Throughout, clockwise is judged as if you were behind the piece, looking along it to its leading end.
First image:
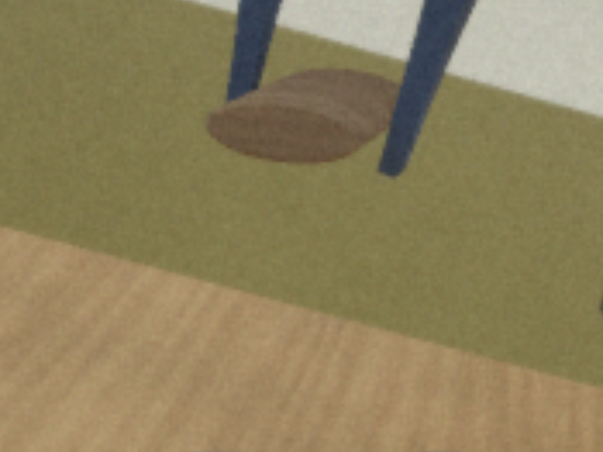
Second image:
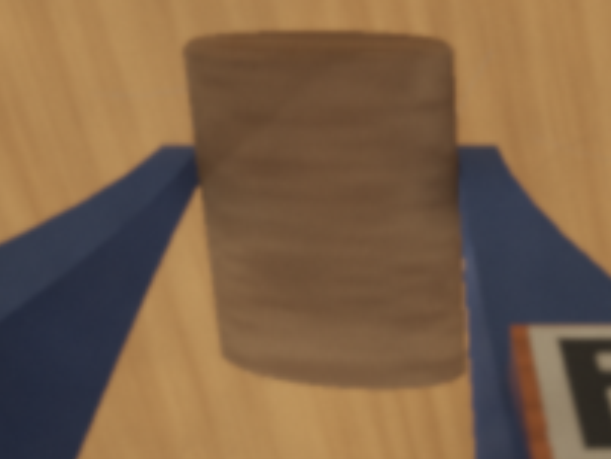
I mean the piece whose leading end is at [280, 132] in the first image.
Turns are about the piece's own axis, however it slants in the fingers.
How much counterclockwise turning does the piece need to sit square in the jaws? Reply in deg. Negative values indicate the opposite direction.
14
